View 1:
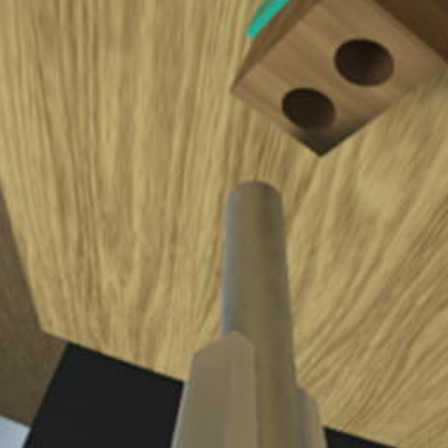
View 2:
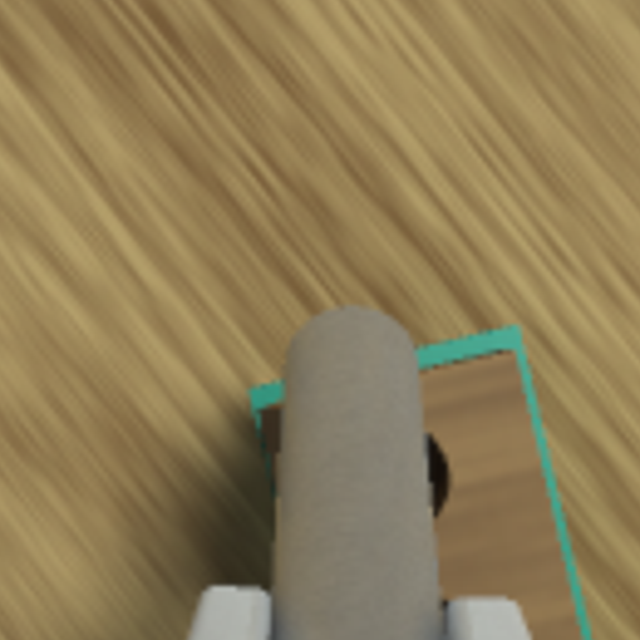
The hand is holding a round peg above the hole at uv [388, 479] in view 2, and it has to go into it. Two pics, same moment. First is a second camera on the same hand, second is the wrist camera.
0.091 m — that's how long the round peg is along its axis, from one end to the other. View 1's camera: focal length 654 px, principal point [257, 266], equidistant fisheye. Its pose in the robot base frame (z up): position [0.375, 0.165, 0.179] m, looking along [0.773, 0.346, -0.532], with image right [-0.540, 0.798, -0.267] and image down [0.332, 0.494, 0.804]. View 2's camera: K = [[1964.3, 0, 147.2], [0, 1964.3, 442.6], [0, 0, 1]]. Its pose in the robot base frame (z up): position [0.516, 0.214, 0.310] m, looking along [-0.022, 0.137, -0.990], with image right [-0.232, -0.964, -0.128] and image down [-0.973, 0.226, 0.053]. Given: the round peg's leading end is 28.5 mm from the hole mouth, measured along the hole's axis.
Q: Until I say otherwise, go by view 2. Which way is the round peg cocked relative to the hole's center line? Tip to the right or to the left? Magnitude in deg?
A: left, 1.9°
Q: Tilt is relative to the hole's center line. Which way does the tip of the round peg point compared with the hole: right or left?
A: Left
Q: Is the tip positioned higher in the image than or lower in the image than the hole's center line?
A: higher
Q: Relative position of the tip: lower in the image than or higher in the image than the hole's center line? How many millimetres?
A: higher, 15.8 mm
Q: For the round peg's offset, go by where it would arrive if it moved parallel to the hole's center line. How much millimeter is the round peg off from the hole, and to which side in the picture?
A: 4.6 mm to the left
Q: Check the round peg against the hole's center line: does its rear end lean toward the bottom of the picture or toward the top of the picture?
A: down
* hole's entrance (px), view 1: [308, 109]
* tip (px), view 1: [254, 204]
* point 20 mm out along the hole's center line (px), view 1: [292, 156]
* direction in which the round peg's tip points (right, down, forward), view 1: [-0.01, -0.64, 0.77]
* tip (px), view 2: [351, 367]
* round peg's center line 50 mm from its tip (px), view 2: [354, 569]
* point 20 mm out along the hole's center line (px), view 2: [387, 490]
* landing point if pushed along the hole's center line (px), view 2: [356, 364]
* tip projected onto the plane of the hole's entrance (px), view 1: [278, 136]
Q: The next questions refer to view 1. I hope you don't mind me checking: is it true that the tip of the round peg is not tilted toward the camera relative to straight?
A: Yes
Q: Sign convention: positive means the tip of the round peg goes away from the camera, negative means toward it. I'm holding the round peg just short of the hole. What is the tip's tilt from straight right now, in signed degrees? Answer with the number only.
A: 20.1
